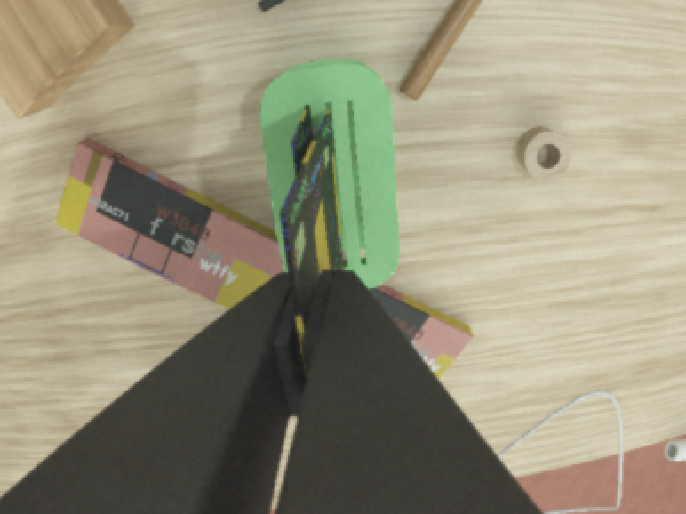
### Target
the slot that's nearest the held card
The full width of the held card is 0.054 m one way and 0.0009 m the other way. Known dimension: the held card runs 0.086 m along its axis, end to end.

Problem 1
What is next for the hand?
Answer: Tilt the held card's back end 3.5° to the right, pivoting on its tip. Move the held card 1.6 mm toward the viewer. Then slide it straight in.
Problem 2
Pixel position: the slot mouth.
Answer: (336,189)
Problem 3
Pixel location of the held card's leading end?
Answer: (336,196)
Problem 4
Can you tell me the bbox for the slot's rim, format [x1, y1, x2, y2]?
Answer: [325, 104, 347, 265]
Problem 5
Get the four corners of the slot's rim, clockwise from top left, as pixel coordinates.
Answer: (325,104), (331,104), (347,265), (342,265)
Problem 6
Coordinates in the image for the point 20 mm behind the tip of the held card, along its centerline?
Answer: (332,219)
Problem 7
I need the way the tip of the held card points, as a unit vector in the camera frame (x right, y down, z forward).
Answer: [-0.08, -0.48, 0.87]
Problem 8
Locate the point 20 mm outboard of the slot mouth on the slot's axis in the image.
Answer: (337,210)
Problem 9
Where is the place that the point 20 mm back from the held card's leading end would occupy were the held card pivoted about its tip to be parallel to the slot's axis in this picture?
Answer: (336,219)
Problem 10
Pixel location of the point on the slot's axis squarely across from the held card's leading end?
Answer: (336,191)
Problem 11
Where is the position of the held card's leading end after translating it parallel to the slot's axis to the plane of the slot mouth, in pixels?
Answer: (336,193)
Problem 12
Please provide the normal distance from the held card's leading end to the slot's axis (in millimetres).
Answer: 1.6
